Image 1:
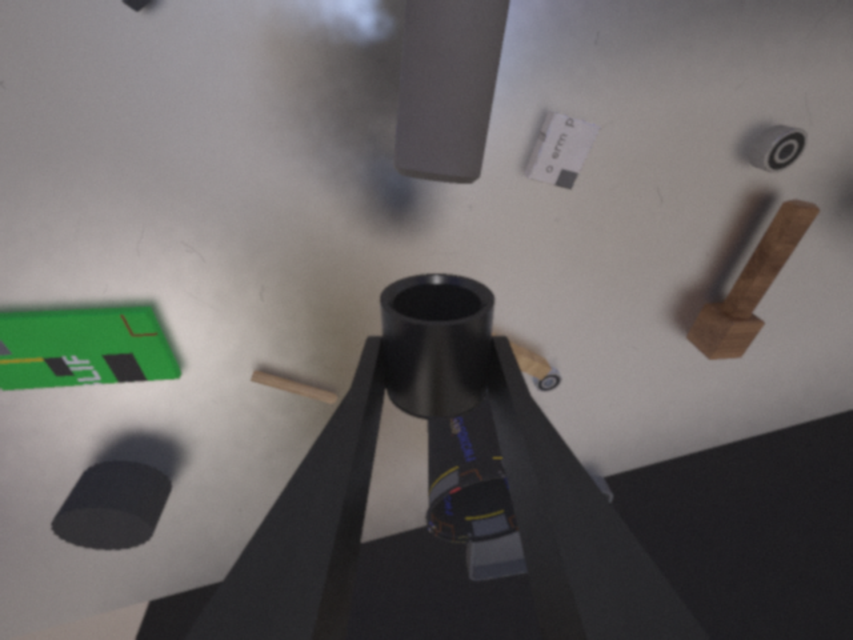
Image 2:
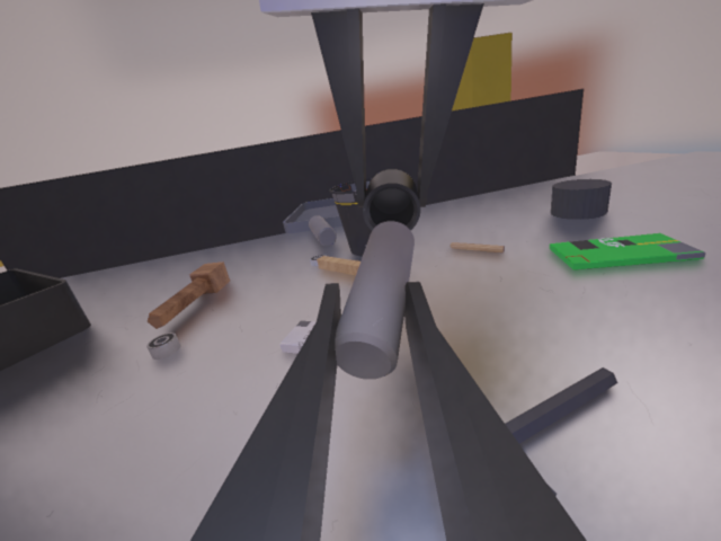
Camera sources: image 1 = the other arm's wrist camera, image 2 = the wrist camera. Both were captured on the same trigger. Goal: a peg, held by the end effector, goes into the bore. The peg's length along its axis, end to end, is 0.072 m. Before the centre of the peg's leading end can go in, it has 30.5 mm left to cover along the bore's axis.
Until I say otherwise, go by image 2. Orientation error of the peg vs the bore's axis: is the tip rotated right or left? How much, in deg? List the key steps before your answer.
Tip at (392,239)
50 mm back along its center line: (374,312)
If it were straight, that would be at (392,301)
The difference has a component of 18.7 px left
At about 2.87 px/mm, that's 18.7 / 2.87 = 6.5 mm
Its tail end leans asin(6.5 / 50) = 7° that way, so its tip points right
Answer: 7 degrees right
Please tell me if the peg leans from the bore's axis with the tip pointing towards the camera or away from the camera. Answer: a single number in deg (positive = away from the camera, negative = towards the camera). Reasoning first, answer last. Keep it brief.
If it were straight, the peg would be seen about 25° from end-on
It's seen about 32° from end-on
Its tail end leans 32 - 25 = 7° away from the camera, so its tip points towards the camera
Answer: -7
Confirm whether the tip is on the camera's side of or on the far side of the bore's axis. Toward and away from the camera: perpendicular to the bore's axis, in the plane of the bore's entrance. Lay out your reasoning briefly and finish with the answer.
Image 2: tip at (392,239), bore at (391,211)
Image 1: tip at (435,178), bore at (437,295)
Let g be the gap along the axis, d the offset away from image 2's camera, and s the offset to the right in image 2
s ≈ 0.5 mm
In image 2 it looks 13.1 mm out along the axis: 0.35 g + 0.94 d = 13.1
In image 1 it looks 28.5 mm out along the axis: 0.89 g + 0.45 d - 0.02 s = 28.5
Solving: g = 30.8 mm, d = 2.5 mm
Answer: far side
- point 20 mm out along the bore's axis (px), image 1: (437,224)
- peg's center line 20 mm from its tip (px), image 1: (447,83)
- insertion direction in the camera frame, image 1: [0.01, 0.86, 0.50]
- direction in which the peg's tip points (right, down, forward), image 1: [-0.12, 0.91, 0.40]
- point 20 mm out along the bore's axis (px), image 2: (391,225)
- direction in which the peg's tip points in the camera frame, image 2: [0.21, -0.59, 0.78]
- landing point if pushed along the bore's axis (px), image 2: (392,216)
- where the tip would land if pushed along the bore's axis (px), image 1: (435,291)
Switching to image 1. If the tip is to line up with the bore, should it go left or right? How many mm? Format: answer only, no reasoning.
0.6 mm right
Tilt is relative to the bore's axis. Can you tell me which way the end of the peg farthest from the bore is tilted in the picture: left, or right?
Right
